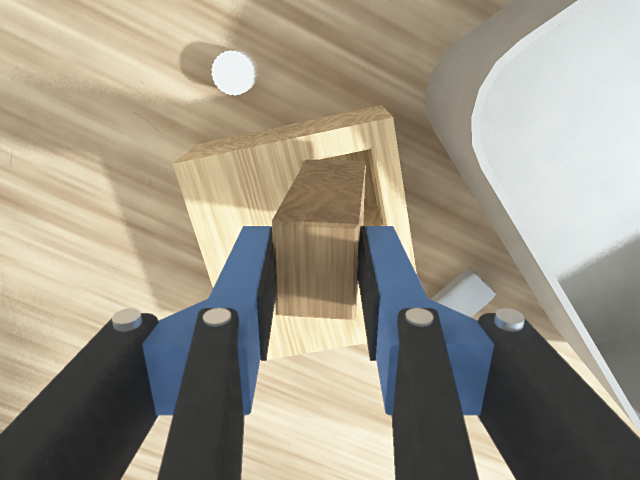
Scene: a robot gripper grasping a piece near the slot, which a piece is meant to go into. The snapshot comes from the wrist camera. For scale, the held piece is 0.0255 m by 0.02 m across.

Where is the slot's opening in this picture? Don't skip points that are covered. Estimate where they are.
(345, 195)

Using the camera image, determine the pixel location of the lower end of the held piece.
(335, 195)

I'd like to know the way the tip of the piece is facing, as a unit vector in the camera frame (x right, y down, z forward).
[0.12, -0.40, 0.91]

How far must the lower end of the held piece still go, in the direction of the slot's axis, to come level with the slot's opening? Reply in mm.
13 mm

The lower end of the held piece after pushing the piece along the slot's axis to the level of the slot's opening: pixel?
(334, 185)

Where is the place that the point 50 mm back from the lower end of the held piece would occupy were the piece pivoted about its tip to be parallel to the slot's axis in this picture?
(339, 253)

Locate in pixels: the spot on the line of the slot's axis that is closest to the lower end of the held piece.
(346, 206)

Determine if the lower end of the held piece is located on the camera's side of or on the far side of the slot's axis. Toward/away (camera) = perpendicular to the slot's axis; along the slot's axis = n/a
camera's side

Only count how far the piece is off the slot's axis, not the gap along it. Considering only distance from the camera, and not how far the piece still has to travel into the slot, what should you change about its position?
Move it farther from the camera

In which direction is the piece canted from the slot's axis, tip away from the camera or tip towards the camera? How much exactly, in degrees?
towards, 0.9°

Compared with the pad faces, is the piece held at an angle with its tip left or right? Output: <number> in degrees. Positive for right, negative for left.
6.7

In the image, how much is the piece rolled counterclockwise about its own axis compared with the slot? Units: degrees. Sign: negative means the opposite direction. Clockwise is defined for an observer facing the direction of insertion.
-11.9

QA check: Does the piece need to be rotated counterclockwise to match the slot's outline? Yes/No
Yes

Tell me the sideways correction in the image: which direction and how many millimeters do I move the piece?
Right, 4 mm

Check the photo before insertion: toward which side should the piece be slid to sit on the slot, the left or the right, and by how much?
The right, 4 mm

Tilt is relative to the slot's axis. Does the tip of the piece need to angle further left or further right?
Further left

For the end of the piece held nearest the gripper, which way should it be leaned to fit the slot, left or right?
right
